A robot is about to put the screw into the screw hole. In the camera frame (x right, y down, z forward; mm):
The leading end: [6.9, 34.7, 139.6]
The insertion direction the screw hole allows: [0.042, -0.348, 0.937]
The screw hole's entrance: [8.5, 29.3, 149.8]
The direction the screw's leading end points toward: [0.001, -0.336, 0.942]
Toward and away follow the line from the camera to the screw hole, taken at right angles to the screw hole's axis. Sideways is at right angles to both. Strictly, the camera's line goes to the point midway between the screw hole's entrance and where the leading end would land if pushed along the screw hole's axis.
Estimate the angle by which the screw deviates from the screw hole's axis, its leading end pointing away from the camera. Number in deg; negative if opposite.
0.7
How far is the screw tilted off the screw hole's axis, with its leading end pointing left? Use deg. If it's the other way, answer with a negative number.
2.3
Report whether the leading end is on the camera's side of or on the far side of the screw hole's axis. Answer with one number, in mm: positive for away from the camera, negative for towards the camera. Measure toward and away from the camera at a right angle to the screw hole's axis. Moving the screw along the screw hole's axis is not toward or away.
1
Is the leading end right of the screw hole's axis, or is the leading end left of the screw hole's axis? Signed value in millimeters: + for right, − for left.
-1
